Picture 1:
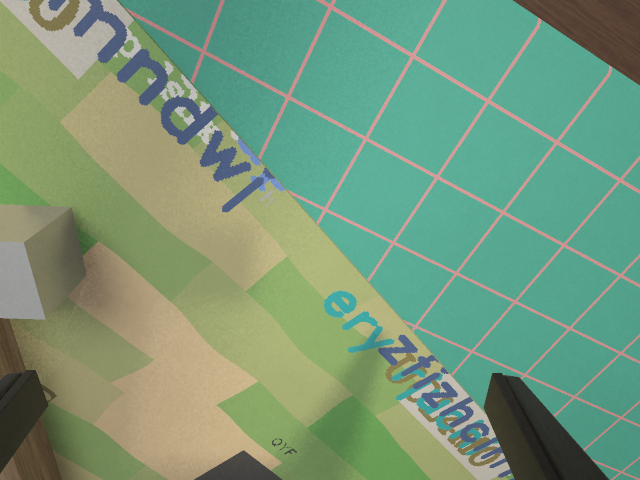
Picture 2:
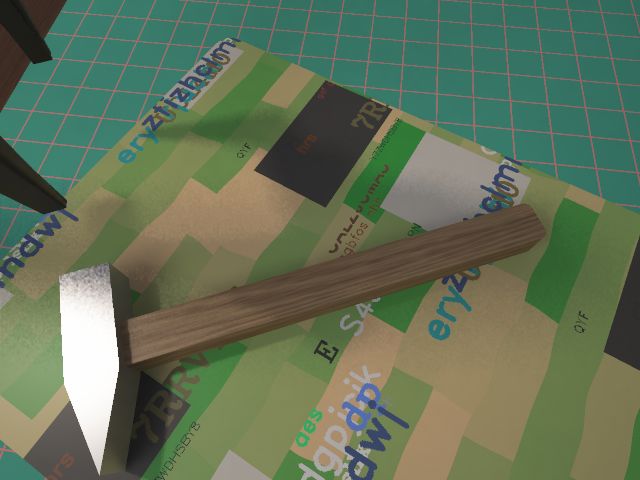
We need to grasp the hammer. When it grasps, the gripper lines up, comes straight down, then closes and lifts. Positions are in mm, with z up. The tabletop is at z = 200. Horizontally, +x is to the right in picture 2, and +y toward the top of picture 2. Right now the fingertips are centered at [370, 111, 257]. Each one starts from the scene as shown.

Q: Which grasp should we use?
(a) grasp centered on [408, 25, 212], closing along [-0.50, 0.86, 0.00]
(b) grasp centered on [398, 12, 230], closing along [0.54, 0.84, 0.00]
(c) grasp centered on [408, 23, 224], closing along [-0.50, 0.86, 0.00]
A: (a)

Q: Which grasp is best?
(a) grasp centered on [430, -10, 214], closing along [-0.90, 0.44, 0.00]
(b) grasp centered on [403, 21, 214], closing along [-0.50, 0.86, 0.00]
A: (b)

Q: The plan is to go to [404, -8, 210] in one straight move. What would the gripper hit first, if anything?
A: The hammer

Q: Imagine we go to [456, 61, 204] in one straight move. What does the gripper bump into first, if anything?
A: The hammer
